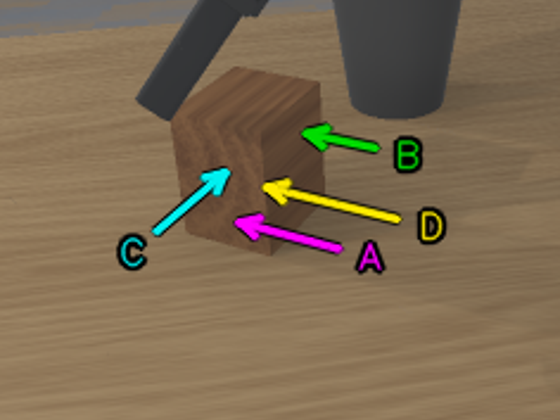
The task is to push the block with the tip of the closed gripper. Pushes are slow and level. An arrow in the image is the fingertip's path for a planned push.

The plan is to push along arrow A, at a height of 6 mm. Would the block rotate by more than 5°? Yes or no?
Yes
